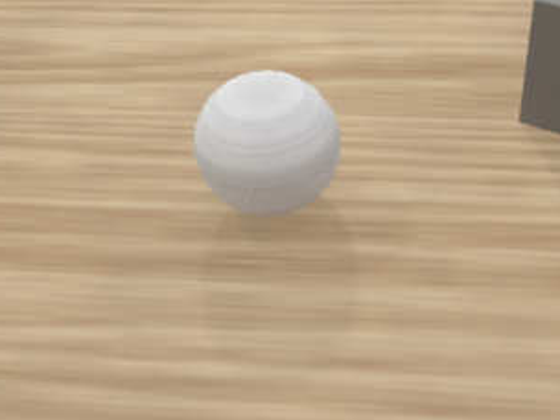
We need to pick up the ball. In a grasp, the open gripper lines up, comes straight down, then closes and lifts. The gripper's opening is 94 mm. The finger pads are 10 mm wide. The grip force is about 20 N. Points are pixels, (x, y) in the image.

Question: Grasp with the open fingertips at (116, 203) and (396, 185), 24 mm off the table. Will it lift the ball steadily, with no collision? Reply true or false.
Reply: false
